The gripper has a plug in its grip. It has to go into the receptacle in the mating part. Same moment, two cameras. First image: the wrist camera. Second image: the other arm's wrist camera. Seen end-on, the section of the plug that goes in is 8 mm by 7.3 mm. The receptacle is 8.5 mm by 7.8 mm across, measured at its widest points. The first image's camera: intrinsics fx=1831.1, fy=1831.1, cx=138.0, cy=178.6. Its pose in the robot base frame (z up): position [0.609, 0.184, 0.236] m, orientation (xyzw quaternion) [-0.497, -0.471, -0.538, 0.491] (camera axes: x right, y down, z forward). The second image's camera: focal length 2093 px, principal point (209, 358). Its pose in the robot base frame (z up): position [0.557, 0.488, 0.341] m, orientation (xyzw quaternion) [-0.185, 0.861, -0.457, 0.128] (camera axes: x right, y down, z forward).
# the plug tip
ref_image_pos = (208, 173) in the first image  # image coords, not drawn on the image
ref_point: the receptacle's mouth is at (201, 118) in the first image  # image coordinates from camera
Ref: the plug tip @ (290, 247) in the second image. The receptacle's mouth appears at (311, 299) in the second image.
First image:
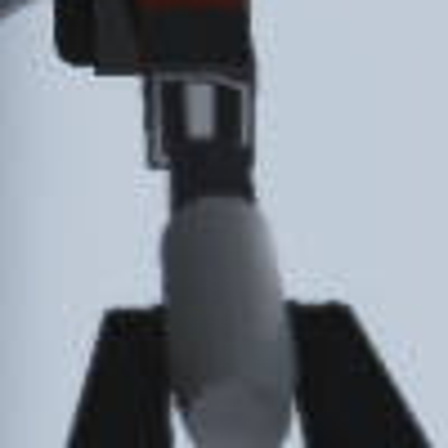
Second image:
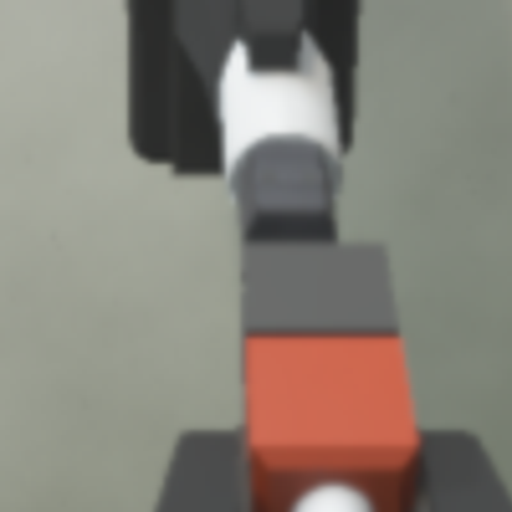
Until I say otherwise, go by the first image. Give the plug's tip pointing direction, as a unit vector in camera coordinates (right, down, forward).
[-0.03, -0.51, 0.86]
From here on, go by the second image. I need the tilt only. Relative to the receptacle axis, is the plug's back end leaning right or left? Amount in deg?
0°
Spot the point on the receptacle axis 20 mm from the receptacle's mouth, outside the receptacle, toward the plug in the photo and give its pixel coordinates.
(300, 182)
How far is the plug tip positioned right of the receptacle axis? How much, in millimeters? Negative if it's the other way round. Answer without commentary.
-1.4
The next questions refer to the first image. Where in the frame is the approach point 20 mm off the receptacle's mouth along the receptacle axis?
(215, 229)
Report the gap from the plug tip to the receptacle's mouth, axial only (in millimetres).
8.1 mm
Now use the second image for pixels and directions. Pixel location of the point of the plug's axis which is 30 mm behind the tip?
(277, 91)
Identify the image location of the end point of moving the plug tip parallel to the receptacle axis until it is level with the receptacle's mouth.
(294, 297)
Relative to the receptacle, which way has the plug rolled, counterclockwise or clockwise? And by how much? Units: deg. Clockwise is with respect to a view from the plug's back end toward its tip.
0°
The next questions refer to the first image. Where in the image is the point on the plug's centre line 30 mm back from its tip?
(231, 367)
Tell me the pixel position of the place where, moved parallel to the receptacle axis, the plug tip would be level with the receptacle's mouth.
(202, 130)
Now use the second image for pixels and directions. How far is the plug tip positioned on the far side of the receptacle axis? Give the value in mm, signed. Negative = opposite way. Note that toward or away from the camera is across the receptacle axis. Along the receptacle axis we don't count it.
-0.3
